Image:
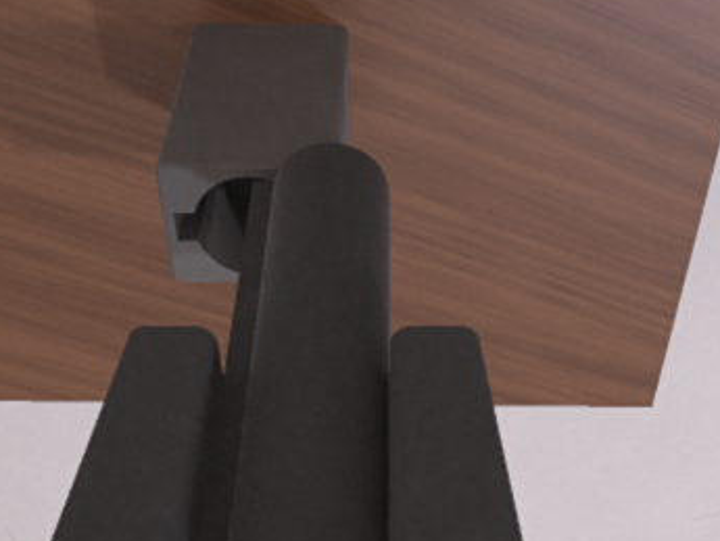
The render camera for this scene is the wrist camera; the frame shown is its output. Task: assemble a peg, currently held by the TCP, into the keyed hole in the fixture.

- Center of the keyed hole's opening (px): [252, 228]
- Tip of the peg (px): [331, 194]
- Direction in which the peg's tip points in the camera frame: [0.00, -0.73, 0.69]

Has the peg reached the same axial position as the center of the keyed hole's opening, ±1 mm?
Yes
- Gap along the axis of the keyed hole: 0.2 mm
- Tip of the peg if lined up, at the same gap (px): [252, 229]
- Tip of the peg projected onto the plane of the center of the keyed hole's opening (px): [331, 193]

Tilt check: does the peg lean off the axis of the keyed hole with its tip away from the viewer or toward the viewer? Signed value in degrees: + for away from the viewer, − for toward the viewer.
0

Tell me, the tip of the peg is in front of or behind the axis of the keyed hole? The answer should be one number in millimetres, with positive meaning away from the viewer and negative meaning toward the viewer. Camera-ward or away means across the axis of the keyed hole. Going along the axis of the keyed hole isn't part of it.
-5.5

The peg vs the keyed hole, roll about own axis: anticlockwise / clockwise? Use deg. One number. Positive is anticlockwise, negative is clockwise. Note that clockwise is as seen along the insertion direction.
1
